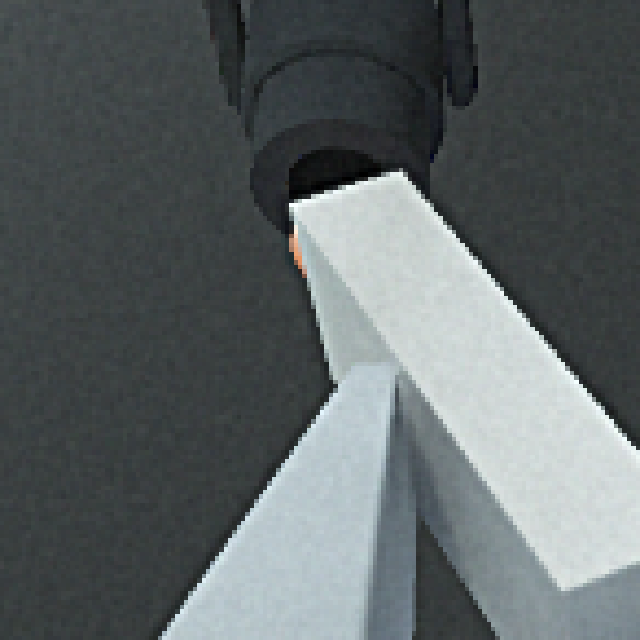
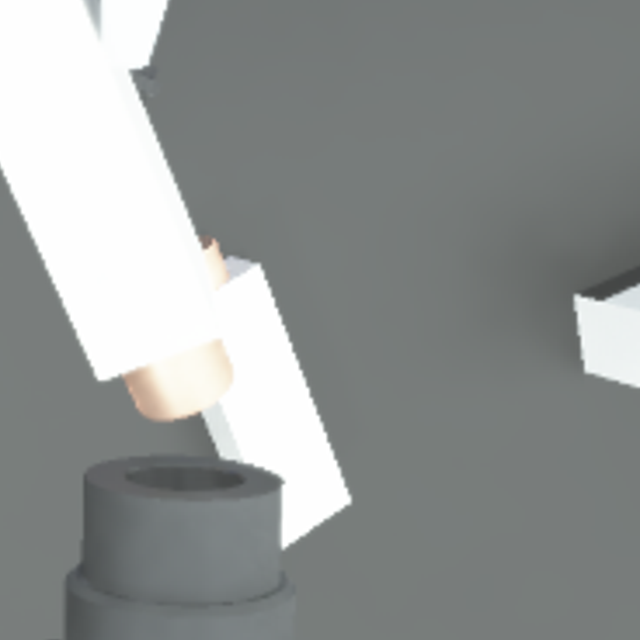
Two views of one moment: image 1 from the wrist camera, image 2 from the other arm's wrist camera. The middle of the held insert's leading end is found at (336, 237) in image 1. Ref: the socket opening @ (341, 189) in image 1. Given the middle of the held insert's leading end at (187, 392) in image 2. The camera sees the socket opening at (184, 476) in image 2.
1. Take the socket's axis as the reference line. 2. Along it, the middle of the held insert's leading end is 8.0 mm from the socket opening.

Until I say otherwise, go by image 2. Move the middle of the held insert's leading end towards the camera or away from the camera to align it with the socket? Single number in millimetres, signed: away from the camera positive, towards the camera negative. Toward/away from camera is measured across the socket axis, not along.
1

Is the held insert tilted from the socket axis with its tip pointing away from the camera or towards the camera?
away

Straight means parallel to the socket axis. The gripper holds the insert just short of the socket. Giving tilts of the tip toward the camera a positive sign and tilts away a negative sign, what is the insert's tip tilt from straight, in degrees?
-16.9°
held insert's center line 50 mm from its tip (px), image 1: (549, 530)
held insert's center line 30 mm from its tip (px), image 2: (56, 89)
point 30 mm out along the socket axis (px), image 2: (196, 142)
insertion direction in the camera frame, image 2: [-0.02, 0.98, 0.20]
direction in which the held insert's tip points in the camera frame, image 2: [0.39, 0.83, 0.41]
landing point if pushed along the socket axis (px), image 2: (184, 480)
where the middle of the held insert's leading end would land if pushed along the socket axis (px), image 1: (338, 178)
